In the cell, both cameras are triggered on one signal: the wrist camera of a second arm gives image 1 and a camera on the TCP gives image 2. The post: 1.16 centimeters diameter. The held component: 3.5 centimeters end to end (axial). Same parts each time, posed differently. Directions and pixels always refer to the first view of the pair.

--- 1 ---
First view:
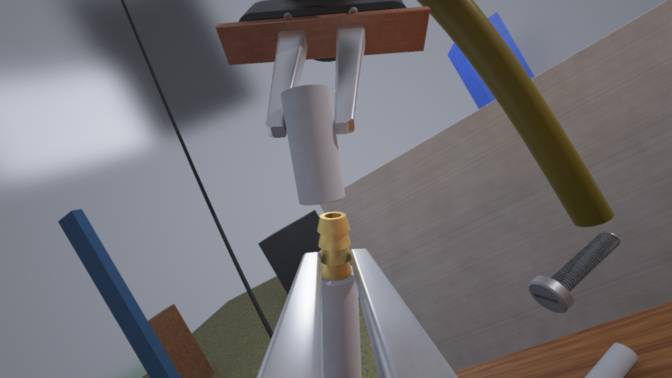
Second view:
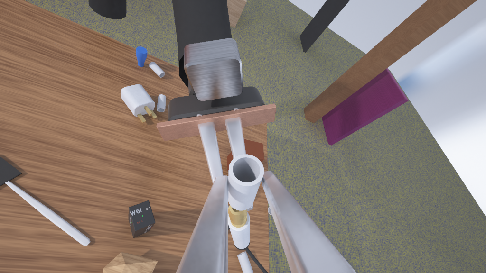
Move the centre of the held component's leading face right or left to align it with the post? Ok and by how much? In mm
right, 3.2 mm

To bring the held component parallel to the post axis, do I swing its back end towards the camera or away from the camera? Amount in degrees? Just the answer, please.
towards, 4 degrees

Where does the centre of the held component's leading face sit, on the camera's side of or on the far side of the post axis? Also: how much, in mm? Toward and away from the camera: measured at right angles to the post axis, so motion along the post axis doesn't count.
camera's side, 2.9 mm

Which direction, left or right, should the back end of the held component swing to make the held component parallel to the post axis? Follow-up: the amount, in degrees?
right, 5 degrees

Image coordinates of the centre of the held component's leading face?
(322, 199)

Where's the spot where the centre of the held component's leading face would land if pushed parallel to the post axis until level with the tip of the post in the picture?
(323, 218)

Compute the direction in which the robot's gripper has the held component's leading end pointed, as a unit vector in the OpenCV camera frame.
[0.15, 0.98, 0.13]

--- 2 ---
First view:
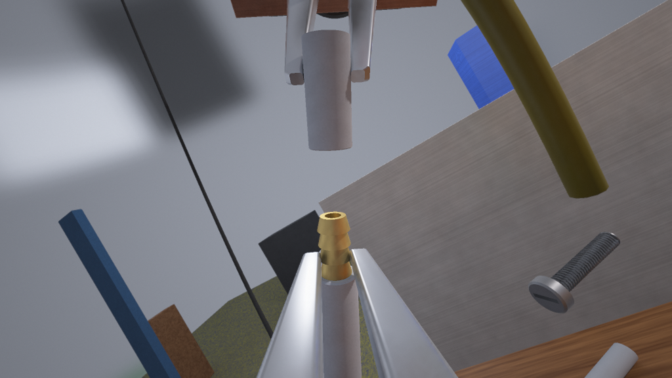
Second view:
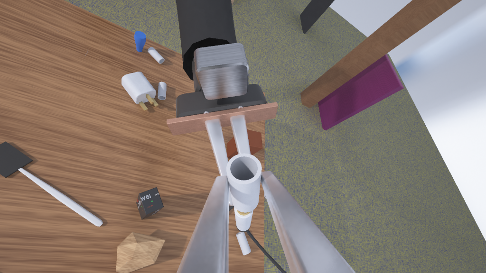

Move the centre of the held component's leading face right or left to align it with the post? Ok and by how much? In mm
left, 0.6 mm

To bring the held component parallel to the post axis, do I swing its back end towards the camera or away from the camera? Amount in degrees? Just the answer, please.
away, 6 degrees

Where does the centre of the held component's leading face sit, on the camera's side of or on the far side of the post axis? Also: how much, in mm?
far side, 6.2 mm

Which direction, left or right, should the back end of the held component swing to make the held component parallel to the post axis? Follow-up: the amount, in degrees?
left, 1 degree

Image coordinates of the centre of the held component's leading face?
(330, 147)

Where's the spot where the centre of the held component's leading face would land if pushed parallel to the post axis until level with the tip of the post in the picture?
(334, 210)

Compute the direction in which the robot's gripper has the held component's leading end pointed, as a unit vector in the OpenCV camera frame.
[0.04, 0.96, 0.29]

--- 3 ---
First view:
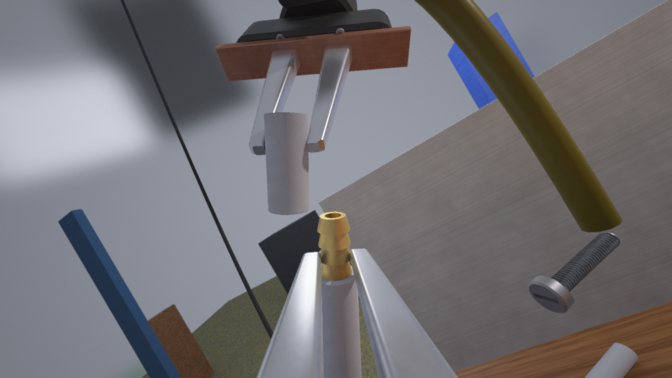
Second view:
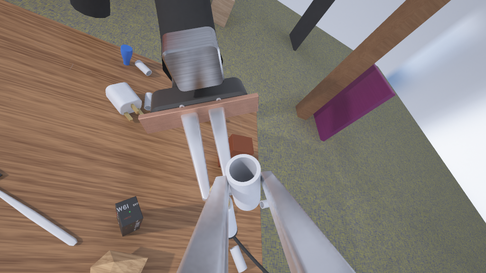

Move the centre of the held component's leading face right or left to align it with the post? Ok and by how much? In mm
right, 15.5 mm

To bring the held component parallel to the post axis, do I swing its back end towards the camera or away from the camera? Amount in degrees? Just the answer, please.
towards, 2 degrees

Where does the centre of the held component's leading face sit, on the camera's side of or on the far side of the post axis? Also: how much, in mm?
far side, 10.1 mm

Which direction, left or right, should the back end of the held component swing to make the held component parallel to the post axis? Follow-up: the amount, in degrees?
left, 3 degrees

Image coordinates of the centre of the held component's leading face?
(289, 209)

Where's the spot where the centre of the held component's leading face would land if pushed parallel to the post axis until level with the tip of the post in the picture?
(289, 211)

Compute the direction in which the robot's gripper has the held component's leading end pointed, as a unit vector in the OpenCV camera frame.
[0.00, 0.99, 0.16]

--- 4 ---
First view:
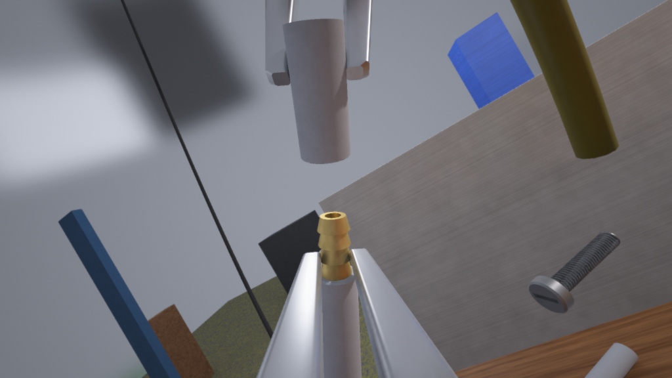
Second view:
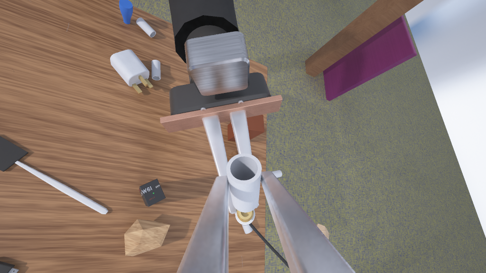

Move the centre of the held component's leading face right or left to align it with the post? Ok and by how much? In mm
right, 1.1 mm

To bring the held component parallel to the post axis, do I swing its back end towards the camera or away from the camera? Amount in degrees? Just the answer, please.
away, 15 degrees

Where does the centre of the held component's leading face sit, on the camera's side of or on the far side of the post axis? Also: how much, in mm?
camera's side, 5.7 mm

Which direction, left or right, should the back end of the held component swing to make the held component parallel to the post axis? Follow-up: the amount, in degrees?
right, 2 degrees

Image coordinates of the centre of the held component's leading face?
(325, 155)

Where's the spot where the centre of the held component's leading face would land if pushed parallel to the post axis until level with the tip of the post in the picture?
(329, 220)

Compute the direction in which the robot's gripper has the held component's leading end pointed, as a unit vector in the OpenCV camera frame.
[0.07, 0.90, 0.44]

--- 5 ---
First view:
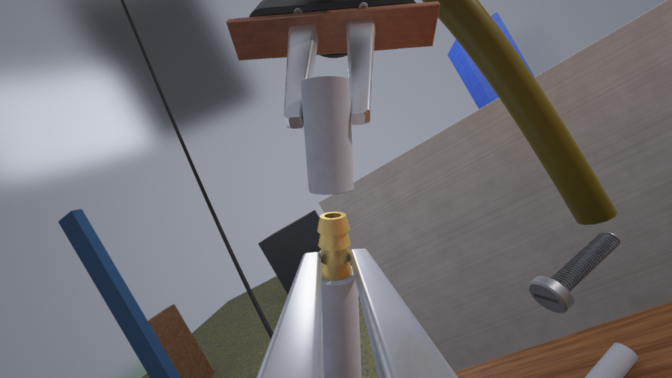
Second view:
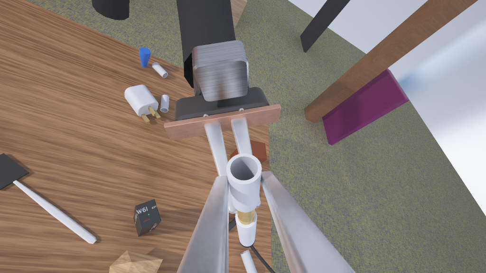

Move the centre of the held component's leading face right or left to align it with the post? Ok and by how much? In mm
0.0 mm

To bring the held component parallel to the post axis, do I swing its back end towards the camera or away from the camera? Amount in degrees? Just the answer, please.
0 degrees

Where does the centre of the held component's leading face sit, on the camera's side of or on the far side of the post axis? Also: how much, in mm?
0.0 mm

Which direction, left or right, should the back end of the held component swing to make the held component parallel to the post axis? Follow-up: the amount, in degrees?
0 degrees

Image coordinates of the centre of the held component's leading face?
(331, 189)

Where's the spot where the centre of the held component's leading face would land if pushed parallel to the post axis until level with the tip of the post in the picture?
(332, 215)

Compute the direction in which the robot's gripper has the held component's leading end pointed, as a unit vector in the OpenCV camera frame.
[0.05, 0.98, 0.20]
